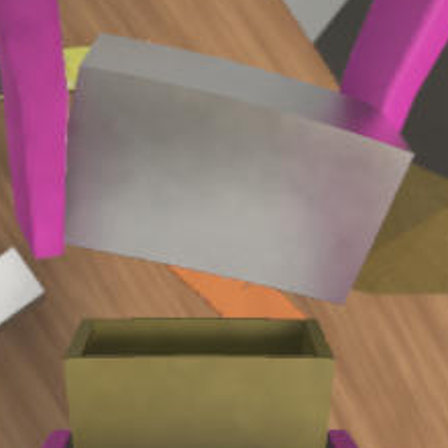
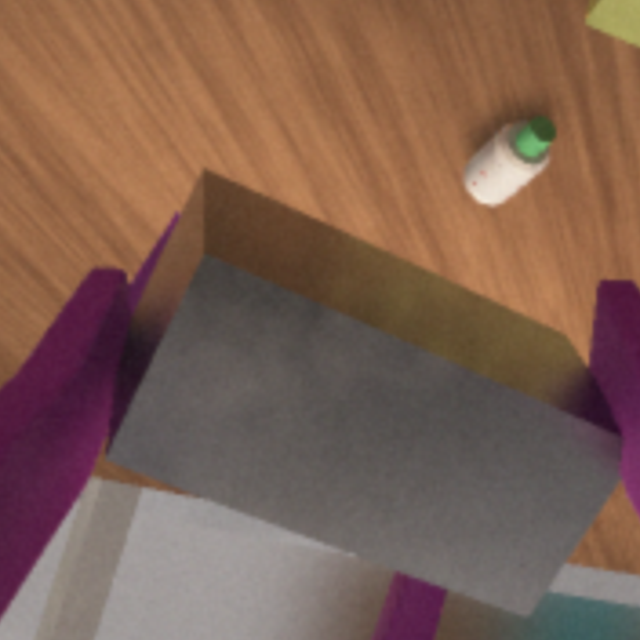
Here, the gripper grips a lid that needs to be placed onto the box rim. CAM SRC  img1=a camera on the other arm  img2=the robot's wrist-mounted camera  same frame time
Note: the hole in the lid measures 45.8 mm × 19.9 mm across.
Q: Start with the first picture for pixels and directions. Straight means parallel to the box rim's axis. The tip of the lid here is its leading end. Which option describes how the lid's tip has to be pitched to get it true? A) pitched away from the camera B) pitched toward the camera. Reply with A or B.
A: B

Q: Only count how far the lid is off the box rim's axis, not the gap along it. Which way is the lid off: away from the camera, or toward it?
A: away

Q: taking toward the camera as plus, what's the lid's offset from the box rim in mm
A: -6.6 mm

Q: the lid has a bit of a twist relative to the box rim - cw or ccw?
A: ccw

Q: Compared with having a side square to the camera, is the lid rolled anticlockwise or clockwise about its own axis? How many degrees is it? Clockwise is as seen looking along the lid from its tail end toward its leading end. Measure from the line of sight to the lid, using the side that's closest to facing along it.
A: 8 degrees anticlockwise

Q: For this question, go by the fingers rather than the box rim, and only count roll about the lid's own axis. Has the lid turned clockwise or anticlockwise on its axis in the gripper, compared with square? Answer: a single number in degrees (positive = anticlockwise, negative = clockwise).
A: -27

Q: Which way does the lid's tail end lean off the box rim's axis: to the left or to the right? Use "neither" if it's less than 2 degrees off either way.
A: right

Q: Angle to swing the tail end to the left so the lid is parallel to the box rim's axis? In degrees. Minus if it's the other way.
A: 15
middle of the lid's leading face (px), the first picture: [200, 238]
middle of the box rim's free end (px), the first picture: [199, 336]
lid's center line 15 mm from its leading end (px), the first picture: [223, 161]
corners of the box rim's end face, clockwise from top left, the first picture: [81, 319], [317, 319], [335, 359], [63, 359]
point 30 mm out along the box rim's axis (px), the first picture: [199, 163]
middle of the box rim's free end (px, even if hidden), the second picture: [322, 371]
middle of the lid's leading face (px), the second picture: [348, 335]
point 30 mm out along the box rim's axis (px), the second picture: [319, 396]
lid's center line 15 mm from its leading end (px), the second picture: [364, 390]
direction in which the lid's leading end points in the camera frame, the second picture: [-0.10, -0.41, 0.91]
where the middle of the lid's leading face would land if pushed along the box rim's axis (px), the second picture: [346, 328]
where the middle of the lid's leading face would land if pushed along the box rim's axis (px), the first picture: [200, 322]

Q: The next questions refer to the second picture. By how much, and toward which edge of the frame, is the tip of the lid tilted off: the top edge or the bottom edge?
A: 20° toward the top edge

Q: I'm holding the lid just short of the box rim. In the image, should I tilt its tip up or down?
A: Down

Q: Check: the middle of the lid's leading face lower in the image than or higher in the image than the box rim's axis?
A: higher

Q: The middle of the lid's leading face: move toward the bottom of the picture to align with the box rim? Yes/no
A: yes
